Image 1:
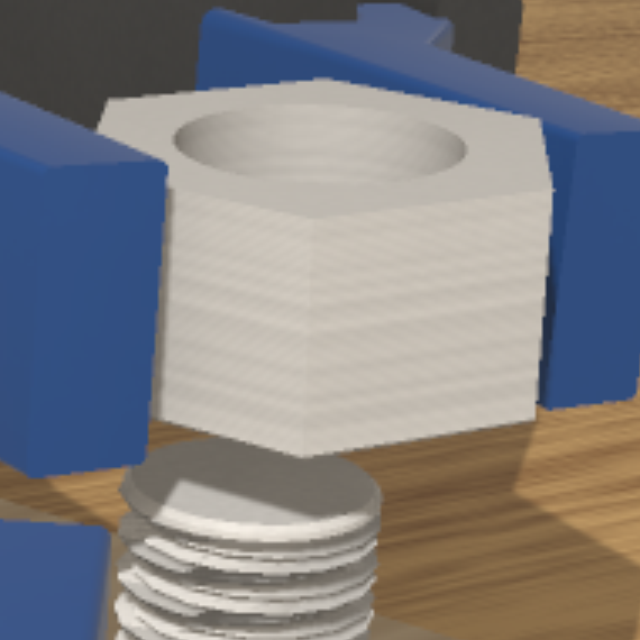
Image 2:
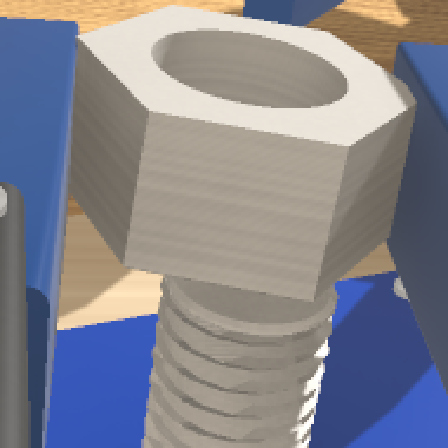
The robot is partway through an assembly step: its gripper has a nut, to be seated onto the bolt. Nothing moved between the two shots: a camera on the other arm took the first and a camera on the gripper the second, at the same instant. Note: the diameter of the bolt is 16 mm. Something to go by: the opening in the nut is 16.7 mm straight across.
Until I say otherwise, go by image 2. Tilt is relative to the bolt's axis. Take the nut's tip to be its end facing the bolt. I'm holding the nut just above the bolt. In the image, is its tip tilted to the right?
No
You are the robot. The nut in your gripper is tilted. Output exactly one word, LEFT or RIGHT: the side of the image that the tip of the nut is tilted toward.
LEFT
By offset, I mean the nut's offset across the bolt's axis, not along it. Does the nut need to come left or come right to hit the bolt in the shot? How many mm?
Right, 3.5 mm
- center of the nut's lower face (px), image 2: (221,208)
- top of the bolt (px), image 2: (250,275)
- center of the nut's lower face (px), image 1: (310,367)
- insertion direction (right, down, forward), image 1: [-0.06, 0.93, 0.36]
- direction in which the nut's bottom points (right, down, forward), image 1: [-0.03, 0.92, 0.40]
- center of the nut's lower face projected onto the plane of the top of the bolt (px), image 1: (302,471)
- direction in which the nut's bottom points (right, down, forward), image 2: [-0.14, 0.93, 0.33]
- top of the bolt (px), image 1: (252,479)
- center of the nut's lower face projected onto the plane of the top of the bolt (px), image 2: (212,271)
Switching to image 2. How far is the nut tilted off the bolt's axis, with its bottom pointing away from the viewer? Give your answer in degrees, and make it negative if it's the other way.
-1
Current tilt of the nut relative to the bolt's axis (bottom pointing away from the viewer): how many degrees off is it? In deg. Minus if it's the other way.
-1
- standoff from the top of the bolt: 6.5 mm
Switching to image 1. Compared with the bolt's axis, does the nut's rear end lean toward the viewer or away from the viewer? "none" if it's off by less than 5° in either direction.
none
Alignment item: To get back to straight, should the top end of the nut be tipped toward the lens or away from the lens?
The top end should be tipped 2° away from the lens.
